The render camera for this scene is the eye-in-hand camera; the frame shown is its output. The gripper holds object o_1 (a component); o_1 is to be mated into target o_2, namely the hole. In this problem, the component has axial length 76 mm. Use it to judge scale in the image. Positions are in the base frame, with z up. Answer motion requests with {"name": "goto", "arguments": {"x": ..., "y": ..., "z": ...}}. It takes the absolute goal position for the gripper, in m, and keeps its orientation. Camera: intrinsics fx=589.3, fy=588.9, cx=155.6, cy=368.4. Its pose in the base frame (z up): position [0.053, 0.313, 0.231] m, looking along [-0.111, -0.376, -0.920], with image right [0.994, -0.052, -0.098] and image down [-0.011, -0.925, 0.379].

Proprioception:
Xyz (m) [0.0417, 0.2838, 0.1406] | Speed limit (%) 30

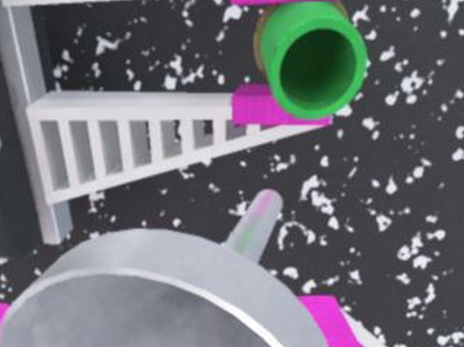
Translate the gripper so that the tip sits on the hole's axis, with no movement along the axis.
{"name": "goto", "arguments": {"x": 0.0502, "y": 0.3092, "z": 0.1483}}
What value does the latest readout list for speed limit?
30%
